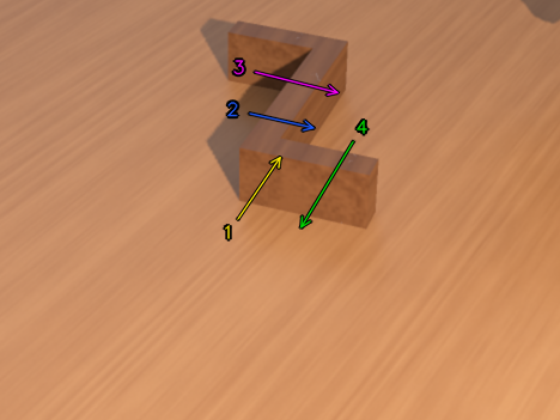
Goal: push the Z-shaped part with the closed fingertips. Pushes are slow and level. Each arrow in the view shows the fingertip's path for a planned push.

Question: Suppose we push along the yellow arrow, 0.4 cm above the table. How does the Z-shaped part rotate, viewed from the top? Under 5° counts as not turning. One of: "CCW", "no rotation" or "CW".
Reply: no rotation
